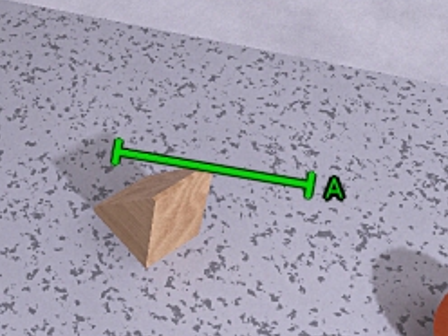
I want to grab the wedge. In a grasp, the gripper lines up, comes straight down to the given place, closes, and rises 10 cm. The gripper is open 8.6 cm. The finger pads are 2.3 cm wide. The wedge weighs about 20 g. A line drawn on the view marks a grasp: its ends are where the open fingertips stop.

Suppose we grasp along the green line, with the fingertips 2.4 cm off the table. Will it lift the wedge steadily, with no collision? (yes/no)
no
